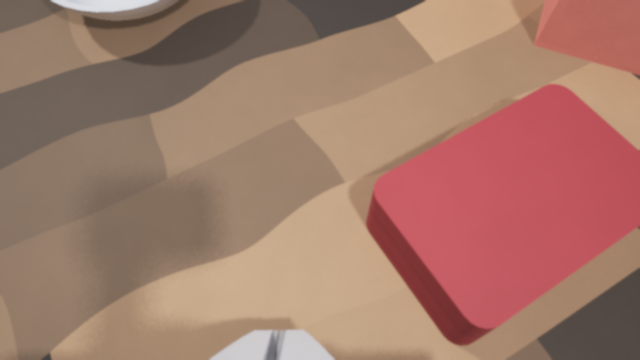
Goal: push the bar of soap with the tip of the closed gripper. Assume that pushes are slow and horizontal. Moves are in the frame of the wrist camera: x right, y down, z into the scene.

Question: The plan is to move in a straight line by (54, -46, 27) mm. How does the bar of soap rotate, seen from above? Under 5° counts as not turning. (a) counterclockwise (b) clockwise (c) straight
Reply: b
